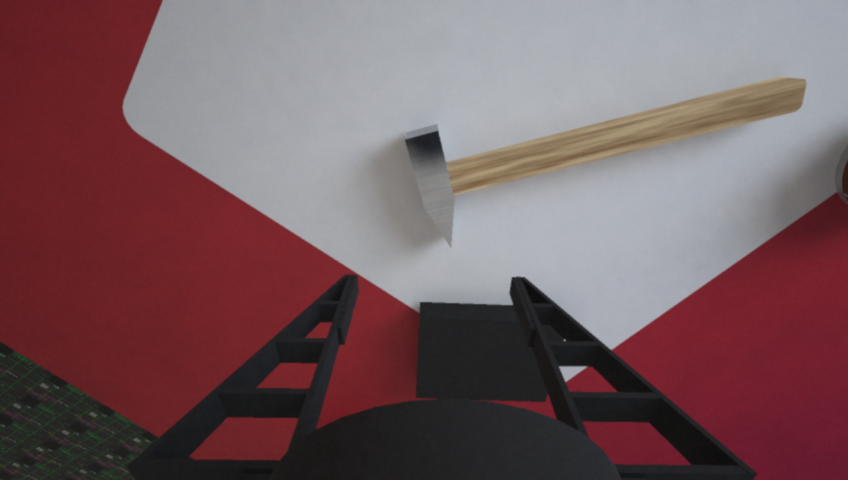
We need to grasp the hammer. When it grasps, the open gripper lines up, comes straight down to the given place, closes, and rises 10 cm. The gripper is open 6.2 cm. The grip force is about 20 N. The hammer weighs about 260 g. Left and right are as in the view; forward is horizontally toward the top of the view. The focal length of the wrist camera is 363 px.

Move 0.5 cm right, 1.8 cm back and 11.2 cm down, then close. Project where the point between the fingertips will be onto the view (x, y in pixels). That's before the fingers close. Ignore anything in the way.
[437, 212]

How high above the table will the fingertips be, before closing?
1.2 cm

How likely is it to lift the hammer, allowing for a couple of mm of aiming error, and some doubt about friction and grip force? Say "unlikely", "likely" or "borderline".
likely

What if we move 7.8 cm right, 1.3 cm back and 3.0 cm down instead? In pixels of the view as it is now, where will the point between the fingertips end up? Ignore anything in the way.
[589, 270]

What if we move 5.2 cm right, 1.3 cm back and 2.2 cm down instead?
[542, 279]

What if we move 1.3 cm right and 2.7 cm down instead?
[460, 251]

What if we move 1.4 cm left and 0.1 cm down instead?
[400, 282]

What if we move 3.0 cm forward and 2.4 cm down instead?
[434, 193]

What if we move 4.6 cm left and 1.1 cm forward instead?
[317, 260]

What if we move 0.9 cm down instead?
[433, 271]

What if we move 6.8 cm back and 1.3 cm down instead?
[432, 377]
